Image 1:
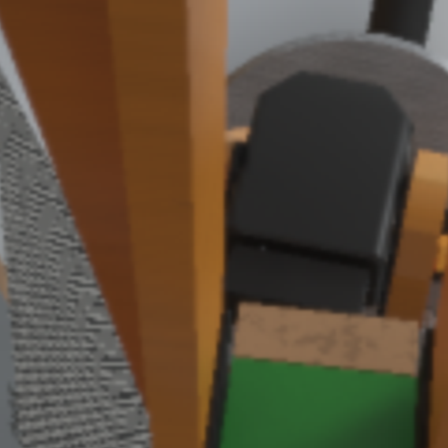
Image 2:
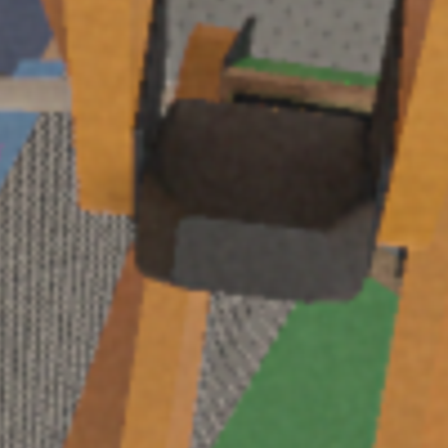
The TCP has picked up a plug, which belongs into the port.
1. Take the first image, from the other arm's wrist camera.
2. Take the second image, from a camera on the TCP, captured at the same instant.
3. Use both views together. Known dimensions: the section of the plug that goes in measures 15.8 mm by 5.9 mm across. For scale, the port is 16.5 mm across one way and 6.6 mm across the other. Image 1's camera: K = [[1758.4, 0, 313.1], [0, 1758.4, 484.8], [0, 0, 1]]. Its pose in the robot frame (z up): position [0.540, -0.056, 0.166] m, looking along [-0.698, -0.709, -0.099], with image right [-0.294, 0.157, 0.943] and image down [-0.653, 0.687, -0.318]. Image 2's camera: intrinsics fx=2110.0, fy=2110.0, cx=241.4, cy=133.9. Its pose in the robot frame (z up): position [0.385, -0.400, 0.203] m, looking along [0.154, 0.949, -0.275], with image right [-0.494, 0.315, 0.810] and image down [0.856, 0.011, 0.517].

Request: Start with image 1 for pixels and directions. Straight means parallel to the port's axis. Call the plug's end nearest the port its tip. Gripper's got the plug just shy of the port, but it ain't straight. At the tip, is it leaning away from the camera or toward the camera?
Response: Away

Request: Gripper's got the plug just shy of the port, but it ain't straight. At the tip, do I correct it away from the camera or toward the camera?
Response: Toward
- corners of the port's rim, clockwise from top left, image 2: [233, 91], [402, 116], [392, 183], [224, 157]
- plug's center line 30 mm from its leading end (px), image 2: [253, 238]
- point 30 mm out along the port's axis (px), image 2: [281, 176]
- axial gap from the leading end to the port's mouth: 3.0 mm

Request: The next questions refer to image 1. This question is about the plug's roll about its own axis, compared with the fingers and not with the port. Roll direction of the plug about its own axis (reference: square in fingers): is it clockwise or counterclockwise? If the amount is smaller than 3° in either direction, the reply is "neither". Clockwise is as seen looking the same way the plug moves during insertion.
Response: neither
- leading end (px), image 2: [264, 135]

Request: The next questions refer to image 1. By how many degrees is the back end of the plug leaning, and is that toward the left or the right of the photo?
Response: 6°, toward the right.
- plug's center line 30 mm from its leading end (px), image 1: [333, 128]
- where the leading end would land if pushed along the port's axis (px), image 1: [286, 338]
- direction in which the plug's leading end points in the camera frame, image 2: [0.04, -0.28, 0.96]
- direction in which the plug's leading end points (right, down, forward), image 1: [-0.18, 0.83, -0.54]
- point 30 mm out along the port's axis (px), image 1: [340, 175]

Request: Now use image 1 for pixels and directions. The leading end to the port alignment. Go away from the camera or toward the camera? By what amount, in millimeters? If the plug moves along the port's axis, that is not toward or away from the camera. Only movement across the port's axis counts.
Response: away, 0.2 mm

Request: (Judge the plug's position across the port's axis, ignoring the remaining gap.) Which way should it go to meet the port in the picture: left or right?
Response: Right

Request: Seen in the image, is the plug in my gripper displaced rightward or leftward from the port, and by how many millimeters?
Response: Leftward, 4.4 mm
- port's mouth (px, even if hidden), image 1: [325, 344]

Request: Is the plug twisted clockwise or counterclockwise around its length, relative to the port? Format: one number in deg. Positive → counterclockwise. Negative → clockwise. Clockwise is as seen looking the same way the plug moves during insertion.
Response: 1
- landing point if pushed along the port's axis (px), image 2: [267, 131]
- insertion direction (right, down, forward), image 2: [0.12, -0.11, 0.99]
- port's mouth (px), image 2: [312, 137]
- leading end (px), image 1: [288, 320]

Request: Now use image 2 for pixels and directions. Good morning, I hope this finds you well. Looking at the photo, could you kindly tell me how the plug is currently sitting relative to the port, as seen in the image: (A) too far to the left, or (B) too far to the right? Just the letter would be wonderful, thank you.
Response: A

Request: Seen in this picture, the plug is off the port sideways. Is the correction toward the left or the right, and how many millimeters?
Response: Toward the right, 4.4 mm

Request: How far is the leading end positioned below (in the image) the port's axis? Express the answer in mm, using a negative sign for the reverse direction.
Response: -0.4

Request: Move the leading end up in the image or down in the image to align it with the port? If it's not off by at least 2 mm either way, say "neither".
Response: neither
